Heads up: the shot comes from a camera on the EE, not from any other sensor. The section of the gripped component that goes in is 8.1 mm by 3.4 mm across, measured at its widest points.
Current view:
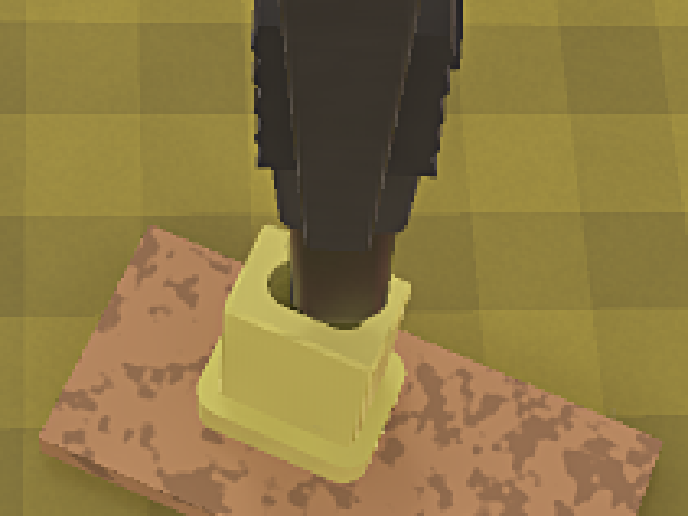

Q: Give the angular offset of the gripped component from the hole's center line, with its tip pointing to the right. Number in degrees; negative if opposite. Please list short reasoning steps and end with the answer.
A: Tip at (338, 311)
10 mm back along its center line: (341, 255)
If it were straight, that would be at (350, 258)
The difference has a component of 9.5 px to the left
At about 12.91 px/mm, that's 9.5 / 12.91 = 0.7 mm
Its back end leans asin(0.7 / 10) = 4° that way, so its tip points to the right
So: +4
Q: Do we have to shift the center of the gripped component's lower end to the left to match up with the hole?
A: yes
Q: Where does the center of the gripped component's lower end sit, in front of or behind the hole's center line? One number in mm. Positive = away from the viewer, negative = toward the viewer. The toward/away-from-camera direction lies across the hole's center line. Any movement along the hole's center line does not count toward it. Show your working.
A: Tip at (338, 311), hole at (319, 295)
Gap along the axis ≈ 2.0 mm
Pushed straight in, it lands at (335, 321)
Its miss has a component of 21.7 px toward the viewer
Scale that way ≈ 10.77 px/mm
Offset = 21.7 / 10.77 = 2.0 mm
So: -2.0
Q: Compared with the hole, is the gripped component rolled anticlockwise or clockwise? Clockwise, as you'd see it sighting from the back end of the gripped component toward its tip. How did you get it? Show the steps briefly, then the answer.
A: Across its tip, its midline runs from (308, 310) to (367, 313)
Matched to the hole, that would run from (310, 301) to (365, 322)
So it's rolled about 20° anticlockwise
So: anticlockwise
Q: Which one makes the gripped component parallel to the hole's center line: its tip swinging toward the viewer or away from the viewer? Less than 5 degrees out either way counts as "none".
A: none
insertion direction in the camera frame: [-0.10, 0.33, 0.94]
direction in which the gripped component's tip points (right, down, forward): [-0.03, 0.35, 0.94]
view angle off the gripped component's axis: 26 degrees
